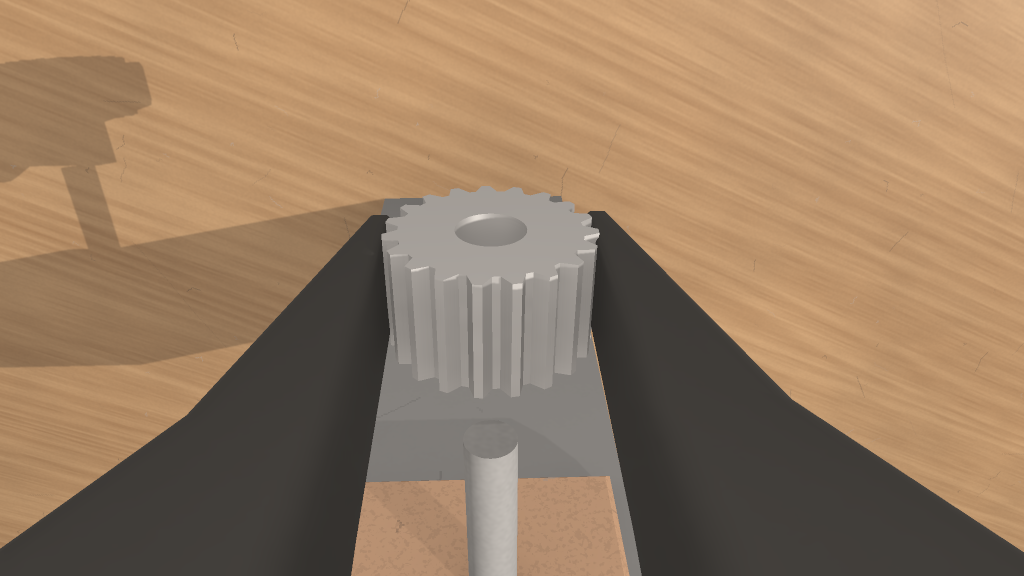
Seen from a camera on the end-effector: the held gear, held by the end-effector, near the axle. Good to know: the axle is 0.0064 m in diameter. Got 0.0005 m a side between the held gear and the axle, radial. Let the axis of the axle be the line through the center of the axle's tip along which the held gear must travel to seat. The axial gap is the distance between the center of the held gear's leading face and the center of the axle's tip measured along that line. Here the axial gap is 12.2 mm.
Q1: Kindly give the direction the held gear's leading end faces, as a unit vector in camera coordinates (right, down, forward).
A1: [-0.01, 0.85, 0.52]
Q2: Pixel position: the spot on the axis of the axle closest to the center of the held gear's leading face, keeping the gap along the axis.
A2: [489, 355]
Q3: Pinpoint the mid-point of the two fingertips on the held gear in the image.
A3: [489, 249]
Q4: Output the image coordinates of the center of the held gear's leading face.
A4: [491, 334]
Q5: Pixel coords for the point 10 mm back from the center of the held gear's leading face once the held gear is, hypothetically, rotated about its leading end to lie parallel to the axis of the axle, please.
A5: [489, 257]
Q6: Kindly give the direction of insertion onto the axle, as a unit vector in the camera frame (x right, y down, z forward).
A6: [0.00, 0.85, 0.53]
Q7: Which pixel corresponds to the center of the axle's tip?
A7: [490, 438]
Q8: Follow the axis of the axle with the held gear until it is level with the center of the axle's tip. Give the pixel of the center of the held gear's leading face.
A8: [492, 416]
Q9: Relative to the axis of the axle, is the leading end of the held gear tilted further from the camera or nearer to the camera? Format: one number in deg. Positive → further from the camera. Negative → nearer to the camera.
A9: -1
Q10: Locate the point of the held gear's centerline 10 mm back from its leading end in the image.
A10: [490, 256]
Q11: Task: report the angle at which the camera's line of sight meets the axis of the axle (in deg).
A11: 47 degrees
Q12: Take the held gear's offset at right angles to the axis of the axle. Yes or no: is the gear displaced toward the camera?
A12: No
